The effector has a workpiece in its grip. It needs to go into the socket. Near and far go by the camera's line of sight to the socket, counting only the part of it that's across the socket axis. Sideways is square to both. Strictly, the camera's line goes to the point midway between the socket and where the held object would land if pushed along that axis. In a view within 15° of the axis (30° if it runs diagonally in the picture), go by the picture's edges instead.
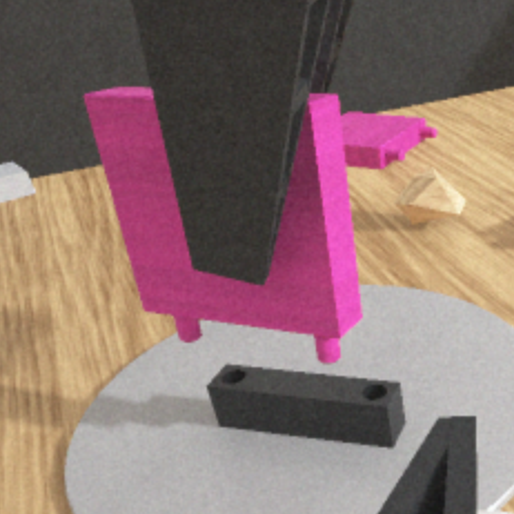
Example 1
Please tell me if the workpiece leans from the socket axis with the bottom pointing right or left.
left

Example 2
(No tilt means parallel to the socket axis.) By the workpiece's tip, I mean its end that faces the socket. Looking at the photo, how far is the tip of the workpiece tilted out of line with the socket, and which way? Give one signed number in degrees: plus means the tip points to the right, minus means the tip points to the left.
-3.4°

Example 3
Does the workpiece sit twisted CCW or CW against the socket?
It sits twisted 4.9° CW.

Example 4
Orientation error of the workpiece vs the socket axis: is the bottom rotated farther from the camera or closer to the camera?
closer

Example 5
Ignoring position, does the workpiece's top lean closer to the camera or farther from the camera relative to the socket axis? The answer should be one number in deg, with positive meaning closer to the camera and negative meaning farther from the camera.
-5.0

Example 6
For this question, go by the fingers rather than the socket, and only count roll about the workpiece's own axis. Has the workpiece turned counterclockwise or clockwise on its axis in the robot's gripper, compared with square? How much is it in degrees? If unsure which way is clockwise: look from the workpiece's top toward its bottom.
clockwise, 17.1°
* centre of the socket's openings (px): (302, 384)
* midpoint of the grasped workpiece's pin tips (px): (258, 348)
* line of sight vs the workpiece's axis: 63.9°
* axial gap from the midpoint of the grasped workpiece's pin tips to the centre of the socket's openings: 12.3 mm
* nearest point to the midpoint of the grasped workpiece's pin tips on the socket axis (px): (293, 343)
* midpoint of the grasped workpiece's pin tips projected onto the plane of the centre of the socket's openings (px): (269, 389)
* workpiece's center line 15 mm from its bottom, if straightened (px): (243, 294)
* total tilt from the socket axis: 6.1°
